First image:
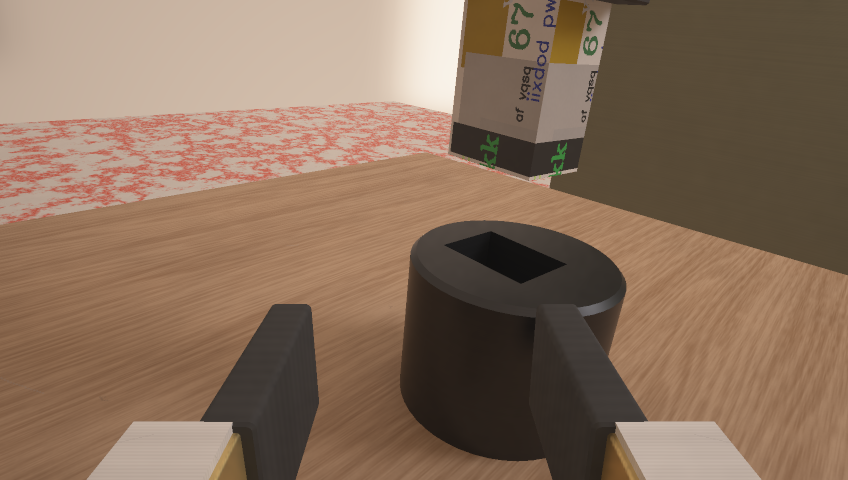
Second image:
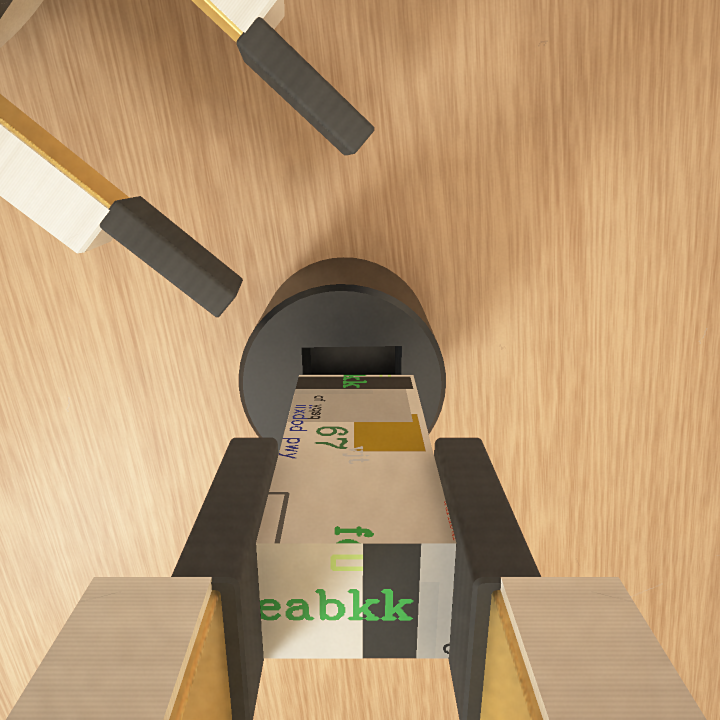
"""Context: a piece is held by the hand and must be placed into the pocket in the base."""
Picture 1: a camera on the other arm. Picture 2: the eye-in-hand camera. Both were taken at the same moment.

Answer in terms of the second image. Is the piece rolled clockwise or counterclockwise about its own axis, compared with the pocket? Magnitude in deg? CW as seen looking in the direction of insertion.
clockwise, 1 deg

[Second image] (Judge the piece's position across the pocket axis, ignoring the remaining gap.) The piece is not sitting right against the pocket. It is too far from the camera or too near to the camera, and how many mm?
Too near to the camera, by 2 mm.

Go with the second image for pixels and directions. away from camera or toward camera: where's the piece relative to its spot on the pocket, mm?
toward camera, 2 mm
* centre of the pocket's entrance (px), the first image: (504, 254)
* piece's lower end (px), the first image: (511, 162)
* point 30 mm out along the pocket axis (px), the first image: (521, 152)
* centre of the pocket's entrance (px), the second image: (352, 381)
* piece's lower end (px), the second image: (356, 413)
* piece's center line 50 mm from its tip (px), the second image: (356, 537)
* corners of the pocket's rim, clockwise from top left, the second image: (301, 347), (401, 346), (401, 414), (304, 416)
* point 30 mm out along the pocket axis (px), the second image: (351, 426)
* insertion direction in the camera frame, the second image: [0.00, -0.33, 0.94]
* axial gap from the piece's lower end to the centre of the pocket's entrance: 27 mm
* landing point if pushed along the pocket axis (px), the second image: (356, 375)
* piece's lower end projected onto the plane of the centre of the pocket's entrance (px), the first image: (496, 254)

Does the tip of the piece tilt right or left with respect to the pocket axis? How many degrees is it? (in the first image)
0 deg
